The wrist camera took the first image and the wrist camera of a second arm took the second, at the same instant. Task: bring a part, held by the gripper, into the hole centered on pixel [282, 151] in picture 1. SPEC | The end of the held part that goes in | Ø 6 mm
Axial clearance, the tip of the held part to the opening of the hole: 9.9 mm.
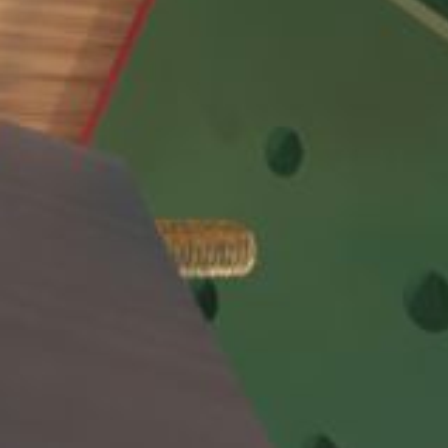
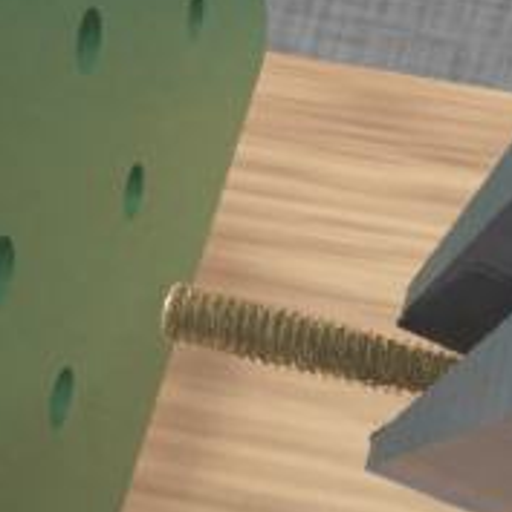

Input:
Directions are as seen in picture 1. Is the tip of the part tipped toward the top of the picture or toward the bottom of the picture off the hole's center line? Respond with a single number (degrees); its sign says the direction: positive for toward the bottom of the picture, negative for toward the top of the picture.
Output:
3
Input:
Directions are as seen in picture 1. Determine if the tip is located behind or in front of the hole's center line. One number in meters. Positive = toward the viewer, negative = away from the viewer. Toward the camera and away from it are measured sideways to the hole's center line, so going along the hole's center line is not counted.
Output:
0.0011
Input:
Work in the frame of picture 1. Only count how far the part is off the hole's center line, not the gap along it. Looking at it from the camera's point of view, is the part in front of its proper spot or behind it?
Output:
front
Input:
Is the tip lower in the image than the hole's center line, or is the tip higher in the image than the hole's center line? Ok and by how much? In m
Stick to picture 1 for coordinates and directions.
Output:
0.0111 m lower
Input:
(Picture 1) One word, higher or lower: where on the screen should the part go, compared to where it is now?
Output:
higher
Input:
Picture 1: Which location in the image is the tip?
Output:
(238, 248)
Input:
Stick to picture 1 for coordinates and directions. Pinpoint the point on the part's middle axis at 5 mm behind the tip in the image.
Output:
(206, 248)
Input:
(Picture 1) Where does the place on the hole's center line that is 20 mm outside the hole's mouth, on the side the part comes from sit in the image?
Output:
(160, 150)
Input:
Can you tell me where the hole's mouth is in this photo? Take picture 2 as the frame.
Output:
(61, 397)
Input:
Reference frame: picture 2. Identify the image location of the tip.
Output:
(169, 310)
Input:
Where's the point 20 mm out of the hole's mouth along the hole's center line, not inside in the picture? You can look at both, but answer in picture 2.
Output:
(259, 435)
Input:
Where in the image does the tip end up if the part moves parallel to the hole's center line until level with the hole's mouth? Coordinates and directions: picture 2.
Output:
(68, 292)
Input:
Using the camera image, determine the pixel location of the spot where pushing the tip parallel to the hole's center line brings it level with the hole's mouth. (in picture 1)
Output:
(297, 244)
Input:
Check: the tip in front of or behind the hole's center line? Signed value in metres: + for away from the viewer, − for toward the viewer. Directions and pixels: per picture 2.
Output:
-0.0044
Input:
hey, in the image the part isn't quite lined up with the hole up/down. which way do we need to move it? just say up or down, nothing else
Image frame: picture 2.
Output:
down
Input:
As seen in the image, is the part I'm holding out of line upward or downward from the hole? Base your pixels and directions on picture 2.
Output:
upward
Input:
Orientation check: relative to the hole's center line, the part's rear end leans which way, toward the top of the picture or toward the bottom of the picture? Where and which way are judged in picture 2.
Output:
down
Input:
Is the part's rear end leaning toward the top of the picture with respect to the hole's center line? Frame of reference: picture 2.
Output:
no
